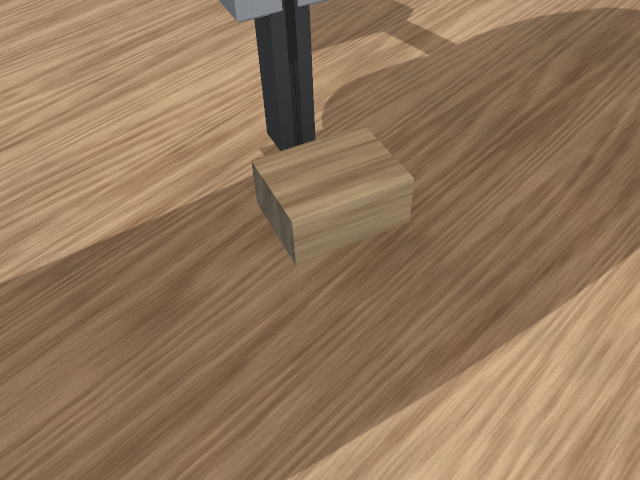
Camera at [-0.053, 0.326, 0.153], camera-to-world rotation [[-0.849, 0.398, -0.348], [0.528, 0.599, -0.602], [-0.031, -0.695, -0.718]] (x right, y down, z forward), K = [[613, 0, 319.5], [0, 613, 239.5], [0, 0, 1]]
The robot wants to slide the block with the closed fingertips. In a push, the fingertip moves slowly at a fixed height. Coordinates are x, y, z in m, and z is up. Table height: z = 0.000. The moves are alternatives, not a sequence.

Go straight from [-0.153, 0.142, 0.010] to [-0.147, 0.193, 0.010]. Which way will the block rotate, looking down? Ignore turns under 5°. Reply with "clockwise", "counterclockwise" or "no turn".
clockwise

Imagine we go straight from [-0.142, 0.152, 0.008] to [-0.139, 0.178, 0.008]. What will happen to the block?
It slides along with almost no turn.

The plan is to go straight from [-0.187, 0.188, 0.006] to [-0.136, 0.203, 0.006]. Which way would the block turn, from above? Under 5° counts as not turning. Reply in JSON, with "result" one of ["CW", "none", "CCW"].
{"result": "CW"}

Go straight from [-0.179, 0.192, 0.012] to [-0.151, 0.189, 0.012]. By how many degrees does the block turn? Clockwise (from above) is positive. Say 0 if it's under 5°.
0

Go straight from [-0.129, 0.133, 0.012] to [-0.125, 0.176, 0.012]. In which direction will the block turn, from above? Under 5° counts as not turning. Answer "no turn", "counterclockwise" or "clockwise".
counterclockwise

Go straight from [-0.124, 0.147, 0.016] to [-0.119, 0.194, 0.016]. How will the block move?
It slides, and turns counterclockwise by about 50° (seen from above).

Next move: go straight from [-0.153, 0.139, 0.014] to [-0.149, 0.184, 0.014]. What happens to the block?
It slides, and turns clockwise by about 15° (seen from above).

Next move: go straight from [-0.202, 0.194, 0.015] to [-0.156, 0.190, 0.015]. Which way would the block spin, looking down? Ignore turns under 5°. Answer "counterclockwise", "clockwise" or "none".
none

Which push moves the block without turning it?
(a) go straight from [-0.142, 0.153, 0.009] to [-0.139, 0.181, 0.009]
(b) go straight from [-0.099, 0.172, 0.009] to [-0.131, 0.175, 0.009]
(a)

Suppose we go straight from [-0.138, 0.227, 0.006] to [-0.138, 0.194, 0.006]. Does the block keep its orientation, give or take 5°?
Yes

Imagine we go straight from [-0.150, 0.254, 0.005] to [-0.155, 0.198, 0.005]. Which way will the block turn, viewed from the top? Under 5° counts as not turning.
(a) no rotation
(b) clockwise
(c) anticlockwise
c

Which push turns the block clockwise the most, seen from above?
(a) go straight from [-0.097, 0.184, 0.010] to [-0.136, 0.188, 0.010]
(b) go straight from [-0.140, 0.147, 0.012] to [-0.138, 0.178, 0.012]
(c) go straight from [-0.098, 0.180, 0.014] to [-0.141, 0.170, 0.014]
(c)
